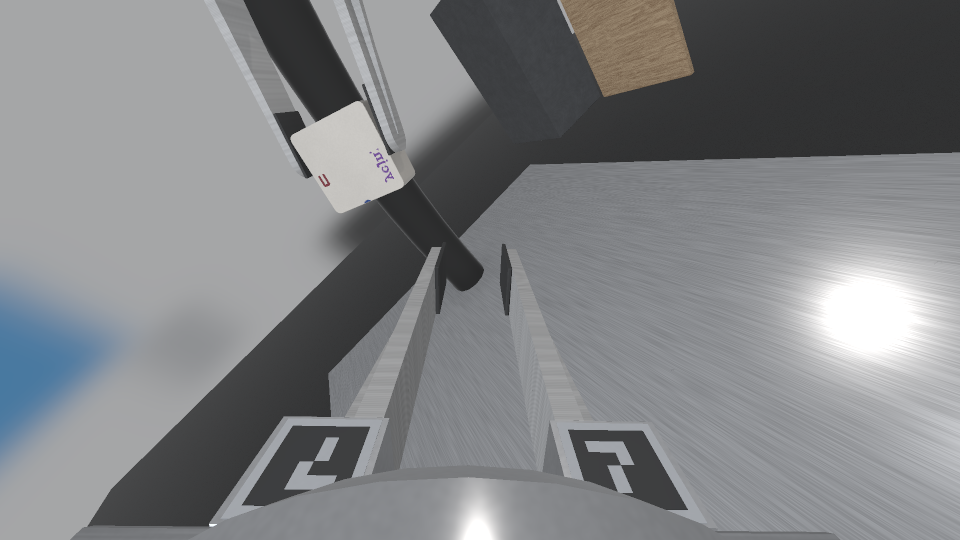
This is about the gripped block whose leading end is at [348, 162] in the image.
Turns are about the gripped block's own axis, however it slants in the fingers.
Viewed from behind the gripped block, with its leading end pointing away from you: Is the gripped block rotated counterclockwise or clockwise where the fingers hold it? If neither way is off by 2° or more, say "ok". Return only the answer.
clockwise

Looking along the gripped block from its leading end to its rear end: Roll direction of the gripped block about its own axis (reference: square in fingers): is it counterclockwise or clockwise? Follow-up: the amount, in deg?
counterclockwise, 7.8°

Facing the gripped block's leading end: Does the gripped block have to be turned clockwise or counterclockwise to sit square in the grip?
clockwise

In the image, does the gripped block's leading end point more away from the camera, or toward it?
toward
